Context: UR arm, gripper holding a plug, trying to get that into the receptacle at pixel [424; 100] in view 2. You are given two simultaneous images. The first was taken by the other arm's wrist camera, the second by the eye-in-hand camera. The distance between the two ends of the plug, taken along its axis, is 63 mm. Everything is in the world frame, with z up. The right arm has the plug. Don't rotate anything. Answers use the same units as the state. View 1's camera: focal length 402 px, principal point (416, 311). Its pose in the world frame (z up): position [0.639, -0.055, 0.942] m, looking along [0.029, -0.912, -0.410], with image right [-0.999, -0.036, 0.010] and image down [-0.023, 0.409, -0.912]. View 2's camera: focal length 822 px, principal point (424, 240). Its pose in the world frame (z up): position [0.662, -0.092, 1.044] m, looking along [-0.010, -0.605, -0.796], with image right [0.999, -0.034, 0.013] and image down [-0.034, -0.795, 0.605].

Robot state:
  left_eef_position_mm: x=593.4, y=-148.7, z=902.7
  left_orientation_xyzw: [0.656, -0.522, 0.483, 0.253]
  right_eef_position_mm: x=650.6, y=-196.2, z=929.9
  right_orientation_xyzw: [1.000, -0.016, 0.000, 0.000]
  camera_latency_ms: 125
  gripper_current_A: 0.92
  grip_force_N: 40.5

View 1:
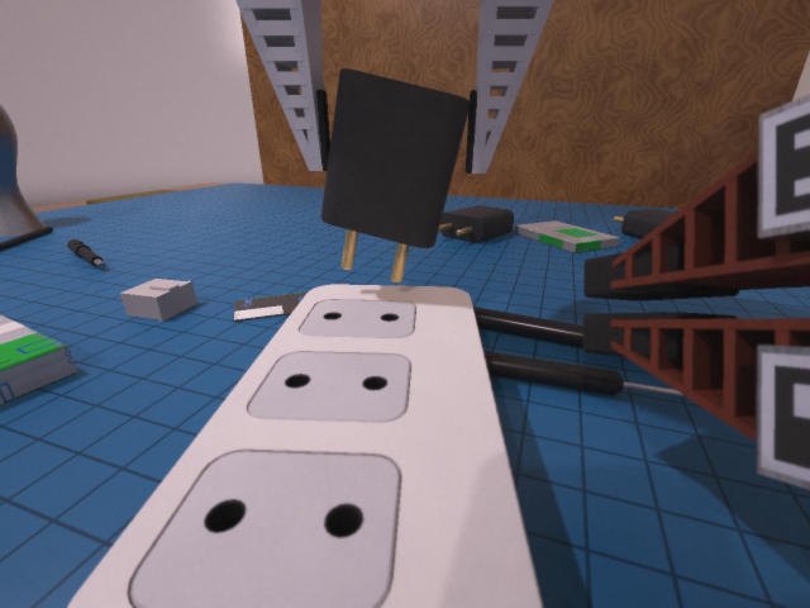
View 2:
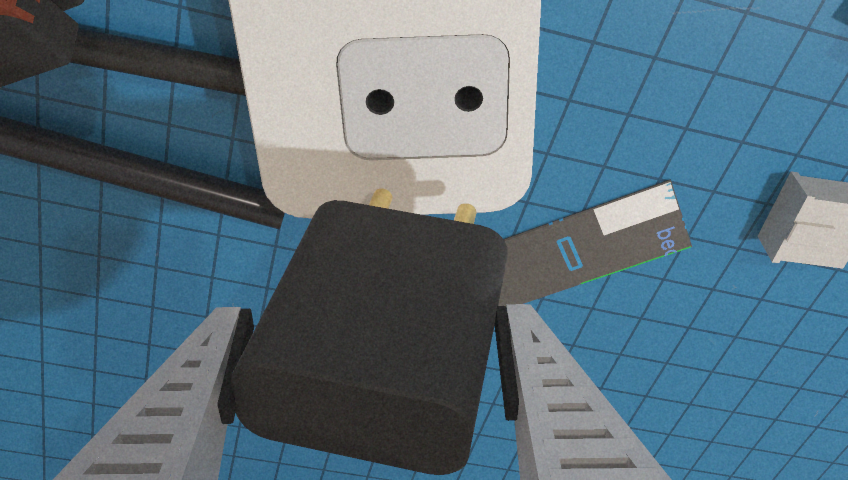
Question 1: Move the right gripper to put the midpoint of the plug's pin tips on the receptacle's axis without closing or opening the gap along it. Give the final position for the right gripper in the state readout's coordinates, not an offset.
x=651.3, y=-174.8, z=929.9
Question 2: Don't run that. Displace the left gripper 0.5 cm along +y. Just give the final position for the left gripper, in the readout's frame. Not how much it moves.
x=593.4, y=-143.7, z=902.7
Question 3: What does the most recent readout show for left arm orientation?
[0.656, -0.522, 0.483, 0.253]
